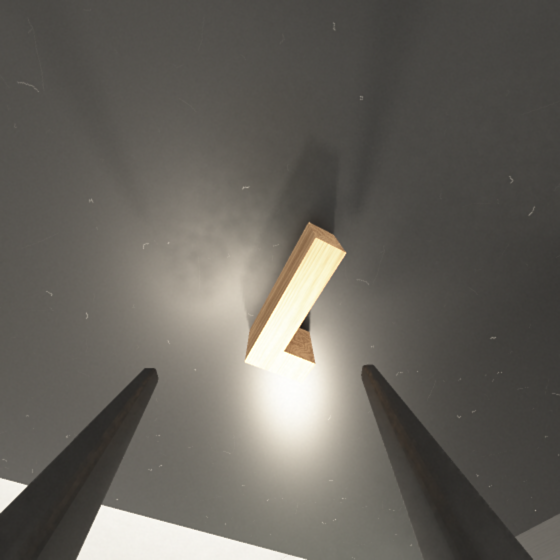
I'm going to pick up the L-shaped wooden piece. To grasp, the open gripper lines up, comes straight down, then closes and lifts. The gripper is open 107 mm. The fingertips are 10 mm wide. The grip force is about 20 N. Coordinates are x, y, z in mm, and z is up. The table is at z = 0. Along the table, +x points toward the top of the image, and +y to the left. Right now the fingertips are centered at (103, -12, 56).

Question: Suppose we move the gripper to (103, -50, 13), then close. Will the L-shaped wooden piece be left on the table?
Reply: No.
